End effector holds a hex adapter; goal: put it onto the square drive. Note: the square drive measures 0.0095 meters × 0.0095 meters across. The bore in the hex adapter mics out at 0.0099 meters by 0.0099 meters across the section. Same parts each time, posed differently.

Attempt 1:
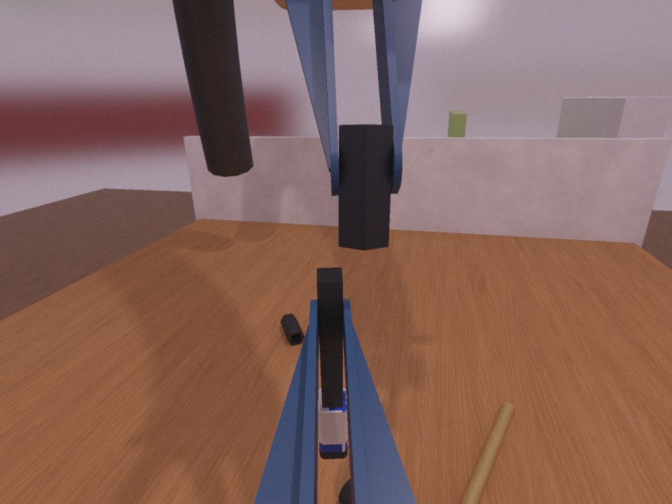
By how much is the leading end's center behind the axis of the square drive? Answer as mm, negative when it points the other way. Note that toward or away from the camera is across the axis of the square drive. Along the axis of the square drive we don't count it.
-1
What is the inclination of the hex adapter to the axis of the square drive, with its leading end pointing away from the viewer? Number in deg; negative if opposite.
-16

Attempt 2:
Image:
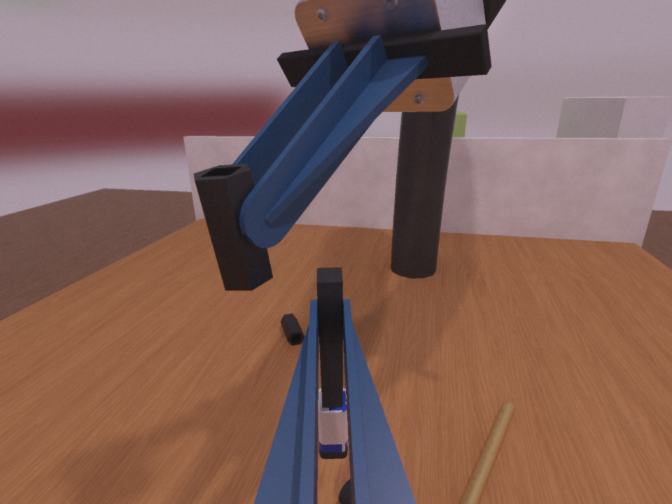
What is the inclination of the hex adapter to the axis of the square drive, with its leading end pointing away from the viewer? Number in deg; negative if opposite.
-5

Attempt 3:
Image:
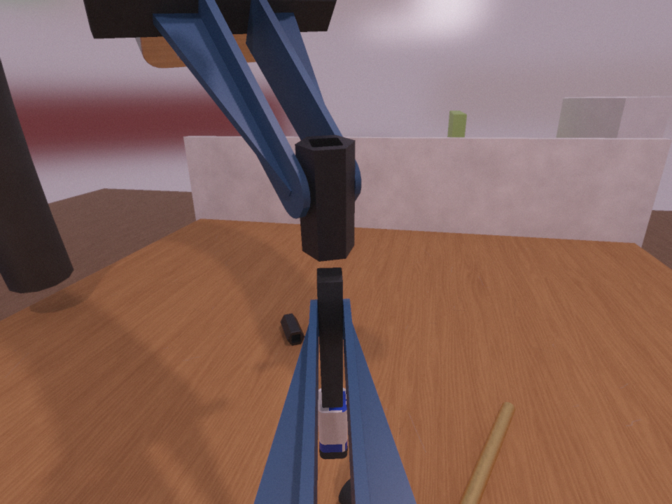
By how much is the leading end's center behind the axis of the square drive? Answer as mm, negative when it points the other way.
5
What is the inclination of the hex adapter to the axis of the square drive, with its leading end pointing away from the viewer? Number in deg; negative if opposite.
-1

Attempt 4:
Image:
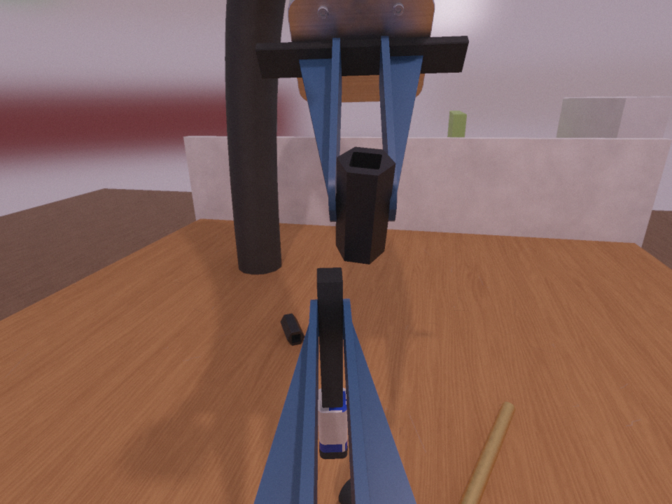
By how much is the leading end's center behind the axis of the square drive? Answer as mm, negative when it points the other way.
14
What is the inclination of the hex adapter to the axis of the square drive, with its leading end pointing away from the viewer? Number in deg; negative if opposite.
11

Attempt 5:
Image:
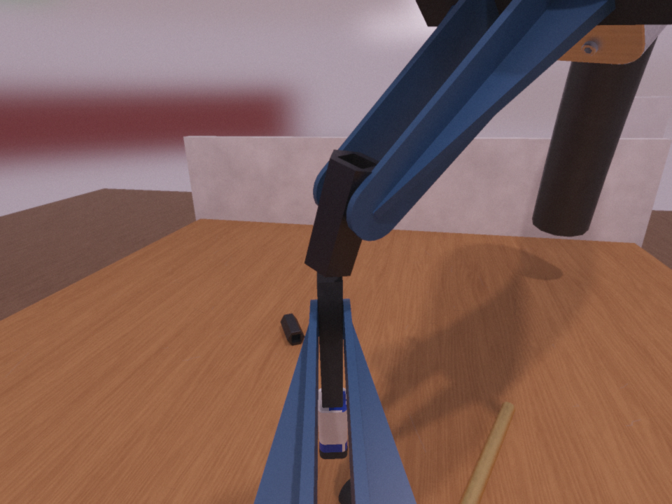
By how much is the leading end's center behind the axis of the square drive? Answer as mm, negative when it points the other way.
0

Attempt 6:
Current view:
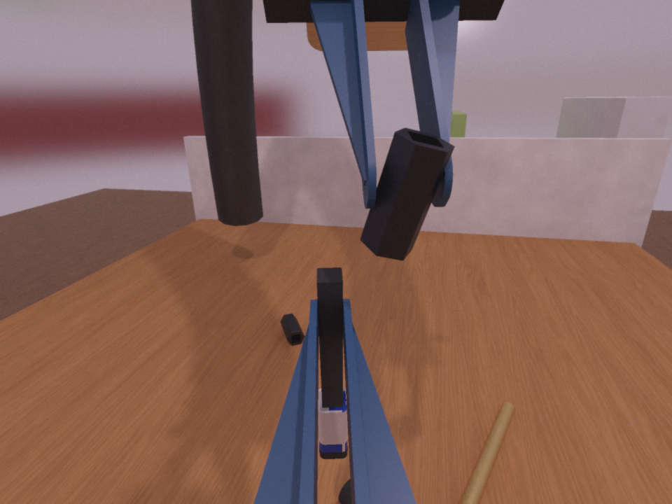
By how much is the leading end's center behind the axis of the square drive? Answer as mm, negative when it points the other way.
3
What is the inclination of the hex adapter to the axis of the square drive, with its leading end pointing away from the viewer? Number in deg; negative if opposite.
1

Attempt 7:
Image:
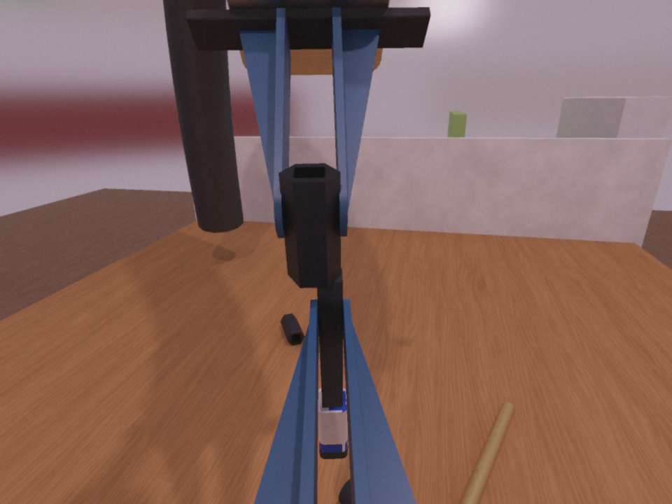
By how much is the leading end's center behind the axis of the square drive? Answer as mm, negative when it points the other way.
0
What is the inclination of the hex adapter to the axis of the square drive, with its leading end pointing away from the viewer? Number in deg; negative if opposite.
0

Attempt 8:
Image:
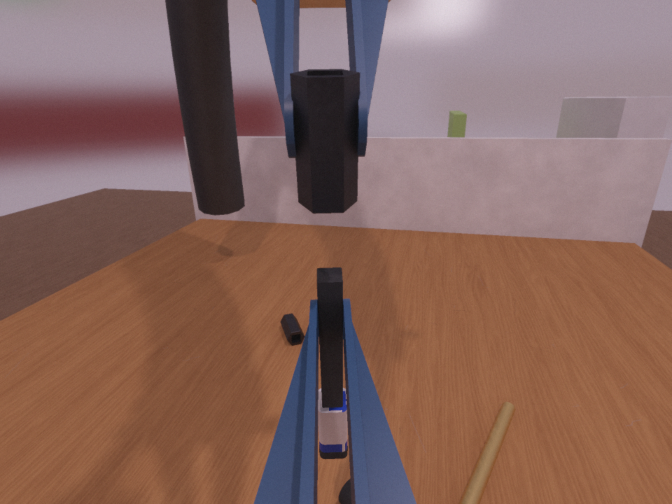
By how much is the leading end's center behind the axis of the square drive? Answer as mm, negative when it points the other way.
0
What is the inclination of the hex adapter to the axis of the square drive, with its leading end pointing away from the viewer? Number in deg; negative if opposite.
0
